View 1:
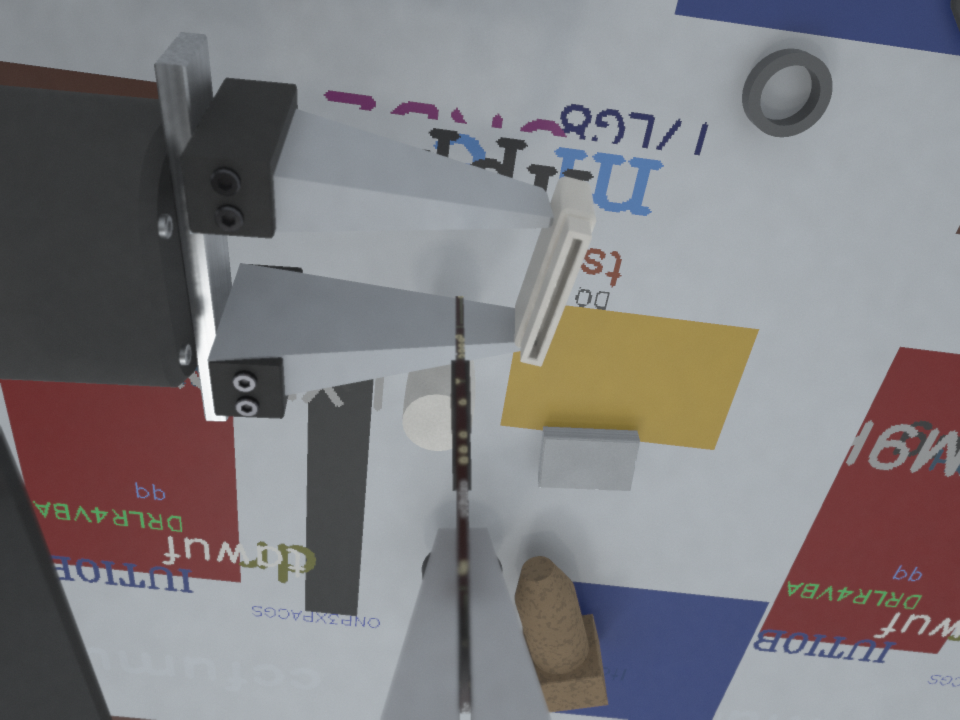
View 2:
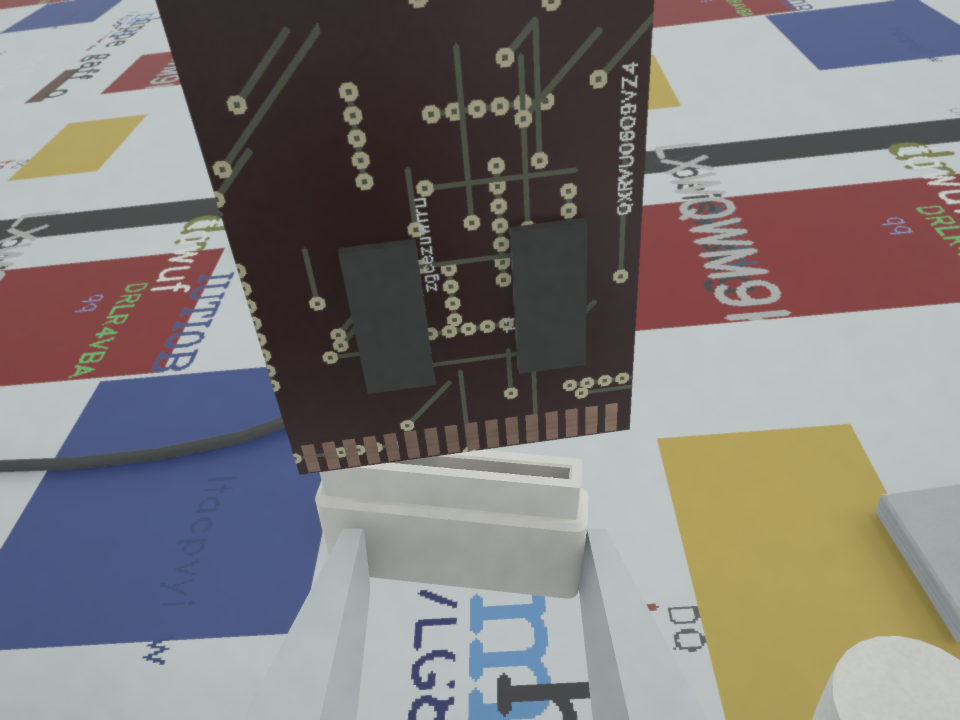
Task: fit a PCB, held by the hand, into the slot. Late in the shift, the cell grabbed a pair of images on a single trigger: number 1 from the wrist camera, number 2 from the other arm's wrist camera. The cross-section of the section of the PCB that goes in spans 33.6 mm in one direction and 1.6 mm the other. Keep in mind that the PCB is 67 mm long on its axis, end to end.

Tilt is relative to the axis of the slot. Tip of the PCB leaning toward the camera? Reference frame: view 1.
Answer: No
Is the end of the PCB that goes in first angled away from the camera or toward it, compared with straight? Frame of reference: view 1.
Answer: away
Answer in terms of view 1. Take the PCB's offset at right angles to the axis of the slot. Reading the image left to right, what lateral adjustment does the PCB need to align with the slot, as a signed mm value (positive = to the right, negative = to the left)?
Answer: +20.2 mm
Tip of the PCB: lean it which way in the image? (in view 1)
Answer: Right
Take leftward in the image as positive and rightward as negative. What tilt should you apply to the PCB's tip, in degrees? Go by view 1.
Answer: -4°
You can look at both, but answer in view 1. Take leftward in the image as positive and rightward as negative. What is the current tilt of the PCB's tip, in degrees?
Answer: 4°
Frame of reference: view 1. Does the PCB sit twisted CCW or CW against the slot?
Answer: It sits twisted 14° CCW.
